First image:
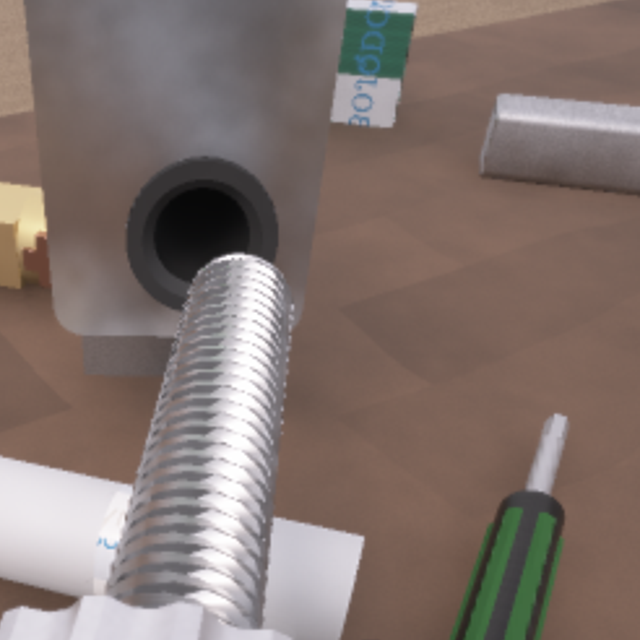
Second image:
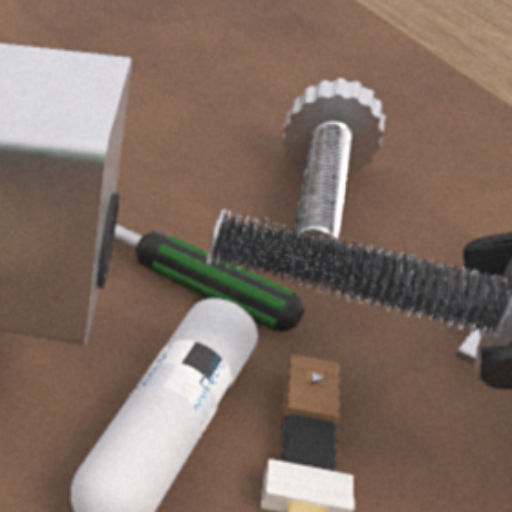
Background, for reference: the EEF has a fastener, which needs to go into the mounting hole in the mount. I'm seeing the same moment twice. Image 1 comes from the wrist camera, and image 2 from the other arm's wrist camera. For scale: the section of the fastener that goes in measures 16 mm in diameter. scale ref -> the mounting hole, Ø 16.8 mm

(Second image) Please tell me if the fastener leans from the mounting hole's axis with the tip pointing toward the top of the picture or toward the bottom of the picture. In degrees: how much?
6° up
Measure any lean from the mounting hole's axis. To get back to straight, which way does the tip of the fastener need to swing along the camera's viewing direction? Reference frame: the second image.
Toward the camera
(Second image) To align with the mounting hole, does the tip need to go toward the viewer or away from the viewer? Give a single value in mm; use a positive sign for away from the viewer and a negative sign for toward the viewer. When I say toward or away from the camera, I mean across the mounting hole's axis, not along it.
-1.8
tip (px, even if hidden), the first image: [239, 304]
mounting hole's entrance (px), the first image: [202, 242]
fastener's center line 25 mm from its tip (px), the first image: [221, 403]
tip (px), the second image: [214, 236]
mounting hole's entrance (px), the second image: [111, 241]
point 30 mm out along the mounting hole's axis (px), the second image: [219, 257]
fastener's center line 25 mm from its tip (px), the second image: [306, 259]
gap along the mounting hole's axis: 27.6 mm
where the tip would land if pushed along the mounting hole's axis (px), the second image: [114, 222]
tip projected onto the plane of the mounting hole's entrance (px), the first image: [229, 224]
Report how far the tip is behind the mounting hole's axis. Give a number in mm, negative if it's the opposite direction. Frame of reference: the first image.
-2.5
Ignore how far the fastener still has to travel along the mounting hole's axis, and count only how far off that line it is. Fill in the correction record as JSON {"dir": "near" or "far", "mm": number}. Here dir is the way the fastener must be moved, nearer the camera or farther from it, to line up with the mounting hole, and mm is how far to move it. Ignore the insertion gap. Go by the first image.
{"dir": "far", "mm": 2.5}
